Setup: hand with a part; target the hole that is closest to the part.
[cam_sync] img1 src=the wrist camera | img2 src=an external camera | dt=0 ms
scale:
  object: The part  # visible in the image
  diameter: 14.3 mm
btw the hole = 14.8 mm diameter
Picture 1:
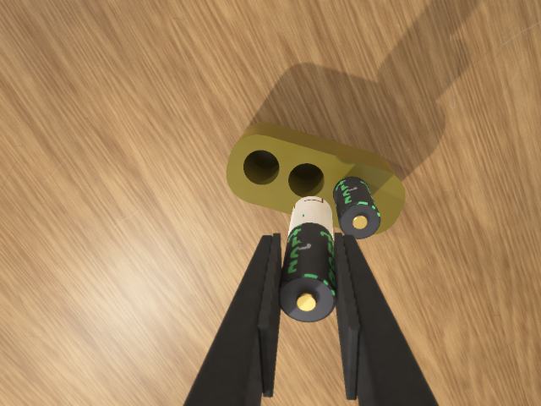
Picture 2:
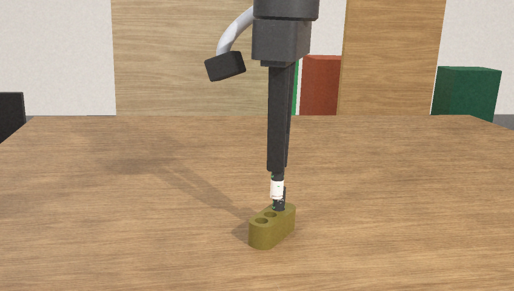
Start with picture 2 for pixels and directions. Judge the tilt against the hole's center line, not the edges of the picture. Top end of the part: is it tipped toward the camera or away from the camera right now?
toward
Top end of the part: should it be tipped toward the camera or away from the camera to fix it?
away
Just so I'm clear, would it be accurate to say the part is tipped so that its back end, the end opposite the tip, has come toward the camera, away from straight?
Yes
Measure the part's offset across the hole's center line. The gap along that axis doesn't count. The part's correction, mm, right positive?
-5.7 mm
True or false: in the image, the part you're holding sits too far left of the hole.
False
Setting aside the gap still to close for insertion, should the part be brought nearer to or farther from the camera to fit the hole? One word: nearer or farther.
nearer
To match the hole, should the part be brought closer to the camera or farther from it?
Closer
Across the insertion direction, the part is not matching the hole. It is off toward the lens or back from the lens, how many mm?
Back from the lens, 1.0 mm.
